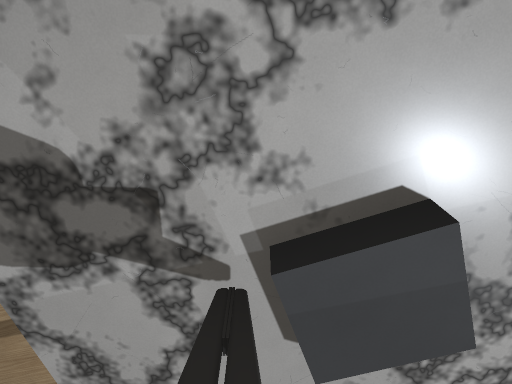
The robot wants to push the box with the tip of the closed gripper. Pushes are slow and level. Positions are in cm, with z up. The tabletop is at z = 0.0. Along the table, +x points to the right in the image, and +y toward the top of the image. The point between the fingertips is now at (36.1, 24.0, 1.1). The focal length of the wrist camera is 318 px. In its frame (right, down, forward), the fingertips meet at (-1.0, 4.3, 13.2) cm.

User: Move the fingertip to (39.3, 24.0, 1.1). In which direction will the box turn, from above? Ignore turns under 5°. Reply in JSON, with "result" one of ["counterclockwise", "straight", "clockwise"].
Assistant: {"result": "straight"}

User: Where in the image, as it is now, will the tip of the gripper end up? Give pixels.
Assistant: (310, 297)

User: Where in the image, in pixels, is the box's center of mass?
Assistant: (370, 295)

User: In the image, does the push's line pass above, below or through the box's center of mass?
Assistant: Through it

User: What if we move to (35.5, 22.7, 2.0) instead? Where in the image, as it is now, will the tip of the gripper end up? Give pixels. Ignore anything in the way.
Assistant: (217, 335)

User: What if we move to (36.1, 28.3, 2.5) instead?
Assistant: (224, 217)

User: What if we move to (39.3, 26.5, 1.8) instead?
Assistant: (315, 253)
